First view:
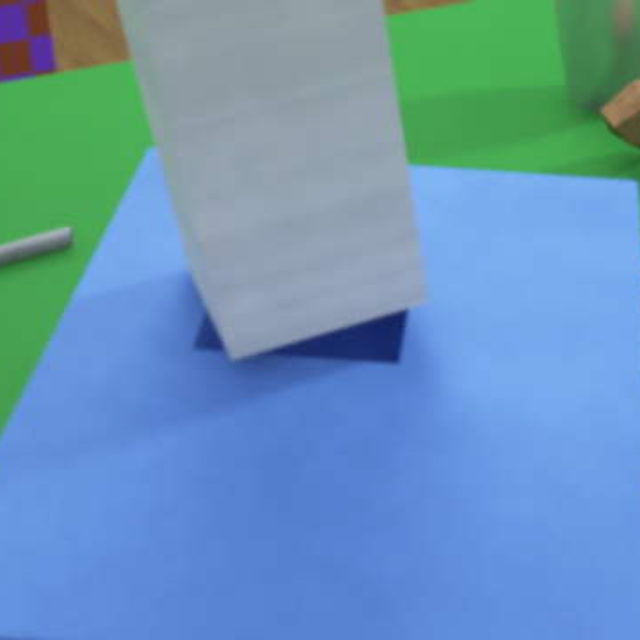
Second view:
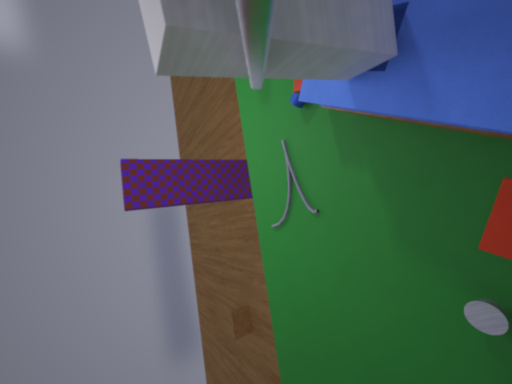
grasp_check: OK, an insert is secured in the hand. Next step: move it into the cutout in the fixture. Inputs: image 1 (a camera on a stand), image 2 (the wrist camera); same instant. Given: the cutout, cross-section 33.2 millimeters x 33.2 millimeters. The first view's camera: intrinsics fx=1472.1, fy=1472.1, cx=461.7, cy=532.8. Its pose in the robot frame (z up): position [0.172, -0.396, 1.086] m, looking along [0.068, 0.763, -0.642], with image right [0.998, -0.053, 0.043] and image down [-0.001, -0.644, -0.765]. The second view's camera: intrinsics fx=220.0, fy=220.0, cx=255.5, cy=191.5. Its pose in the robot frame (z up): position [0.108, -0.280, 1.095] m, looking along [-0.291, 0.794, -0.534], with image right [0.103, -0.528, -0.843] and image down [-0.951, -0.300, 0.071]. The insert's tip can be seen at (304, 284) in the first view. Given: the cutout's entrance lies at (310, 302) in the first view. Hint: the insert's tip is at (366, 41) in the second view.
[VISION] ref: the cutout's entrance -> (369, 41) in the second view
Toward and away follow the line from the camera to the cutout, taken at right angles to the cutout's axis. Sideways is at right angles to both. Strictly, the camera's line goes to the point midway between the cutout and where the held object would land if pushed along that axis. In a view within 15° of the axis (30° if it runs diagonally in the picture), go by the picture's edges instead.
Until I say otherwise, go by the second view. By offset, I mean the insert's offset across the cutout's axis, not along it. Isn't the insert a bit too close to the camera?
Yes

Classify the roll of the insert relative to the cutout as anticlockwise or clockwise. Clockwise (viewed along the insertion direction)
Anticlockwise

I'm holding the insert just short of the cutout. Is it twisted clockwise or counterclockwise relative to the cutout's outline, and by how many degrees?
Counterclockwise, 24 degrees.

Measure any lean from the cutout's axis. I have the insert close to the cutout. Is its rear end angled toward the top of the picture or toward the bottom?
Bottom

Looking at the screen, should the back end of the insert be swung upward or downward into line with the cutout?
upward

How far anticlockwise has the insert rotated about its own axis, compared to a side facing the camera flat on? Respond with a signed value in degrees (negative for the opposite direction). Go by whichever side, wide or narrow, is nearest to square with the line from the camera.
35
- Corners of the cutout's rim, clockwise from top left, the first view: (230, 247), (417, 260), (399, 364), (191, 349)
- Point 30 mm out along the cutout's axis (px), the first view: (305, 134)
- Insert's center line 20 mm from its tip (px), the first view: (280, 174)
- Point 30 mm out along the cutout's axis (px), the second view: (338, 25)
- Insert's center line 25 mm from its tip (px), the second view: (338, 36)
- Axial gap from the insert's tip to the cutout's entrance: 4 mm
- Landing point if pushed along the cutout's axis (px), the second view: (369, 42)
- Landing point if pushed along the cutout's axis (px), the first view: (304, 303)
